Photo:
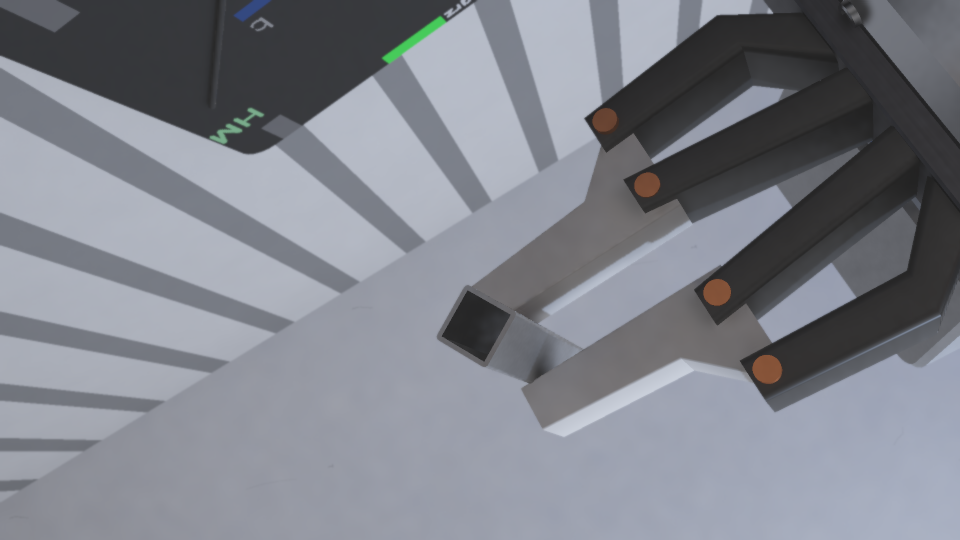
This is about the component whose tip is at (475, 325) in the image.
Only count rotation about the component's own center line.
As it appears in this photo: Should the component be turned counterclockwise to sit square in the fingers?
no
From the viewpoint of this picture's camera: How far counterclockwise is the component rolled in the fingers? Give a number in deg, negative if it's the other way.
29
